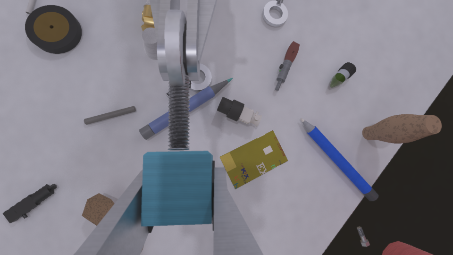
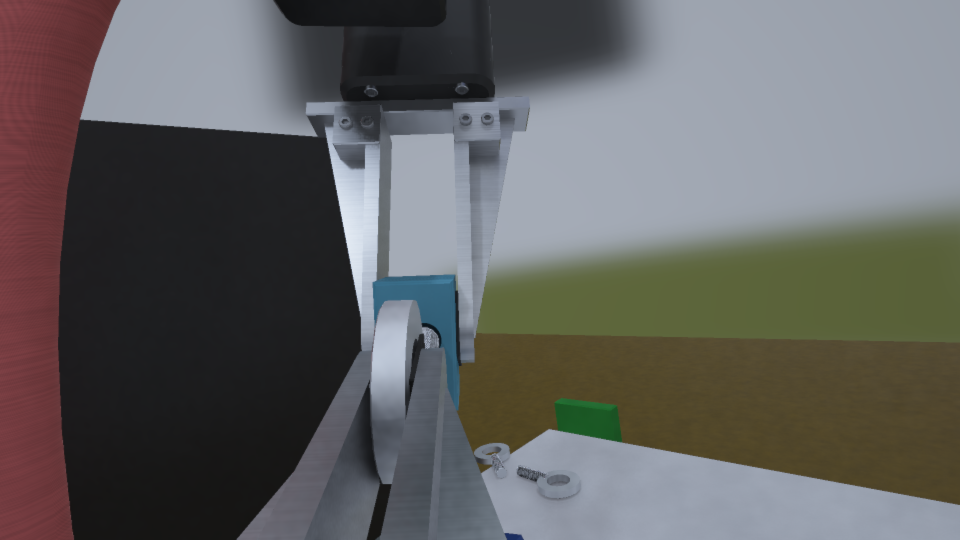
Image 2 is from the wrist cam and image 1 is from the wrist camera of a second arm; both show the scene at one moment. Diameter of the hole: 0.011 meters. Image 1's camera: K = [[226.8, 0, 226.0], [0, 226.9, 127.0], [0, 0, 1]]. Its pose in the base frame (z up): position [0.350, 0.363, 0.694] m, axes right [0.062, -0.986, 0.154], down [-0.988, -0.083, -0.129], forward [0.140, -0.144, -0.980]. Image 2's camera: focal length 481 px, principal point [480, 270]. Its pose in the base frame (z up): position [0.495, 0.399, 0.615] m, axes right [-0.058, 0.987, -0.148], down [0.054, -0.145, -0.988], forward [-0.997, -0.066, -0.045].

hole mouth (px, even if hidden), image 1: [178, 152]
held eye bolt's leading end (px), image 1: [178, 149]
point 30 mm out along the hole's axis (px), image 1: [179, 87]
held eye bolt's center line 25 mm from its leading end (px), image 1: [179, 95]
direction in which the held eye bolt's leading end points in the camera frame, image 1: [0.02, 0.99, -0.14]
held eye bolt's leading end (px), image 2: [423, 342]
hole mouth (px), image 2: [423, 340]
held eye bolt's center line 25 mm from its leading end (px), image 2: [413, 362]
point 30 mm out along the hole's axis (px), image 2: [412, 365]
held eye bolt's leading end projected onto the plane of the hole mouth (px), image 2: [423, 341]
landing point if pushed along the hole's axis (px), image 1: [178, 152]

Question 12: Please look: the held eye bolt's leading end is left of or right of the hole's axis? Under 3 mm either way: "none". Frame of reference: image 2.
none
